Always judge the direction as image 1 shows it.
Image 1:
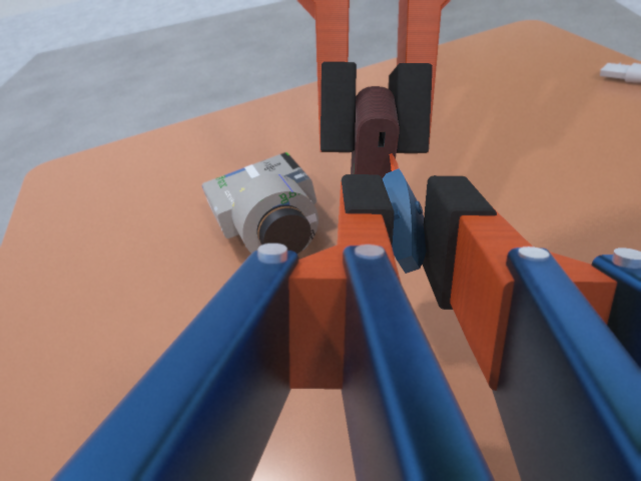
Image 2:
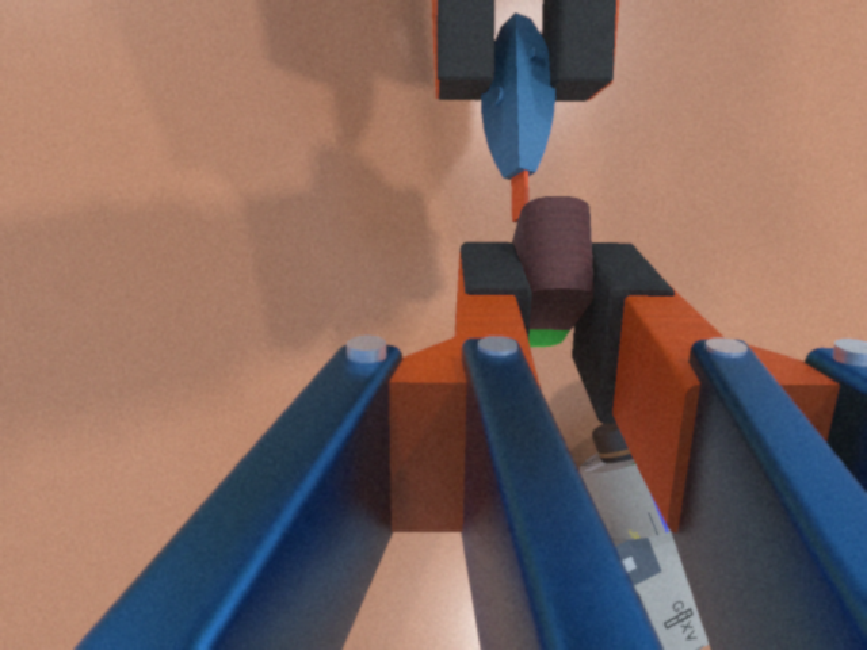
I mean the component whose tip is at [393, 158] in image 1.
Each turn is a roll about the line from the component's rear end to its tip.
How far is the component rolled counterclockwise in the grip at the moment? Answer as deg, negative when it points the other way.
29.2
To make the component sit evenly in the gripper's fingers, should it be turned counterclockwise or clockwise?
clockwise
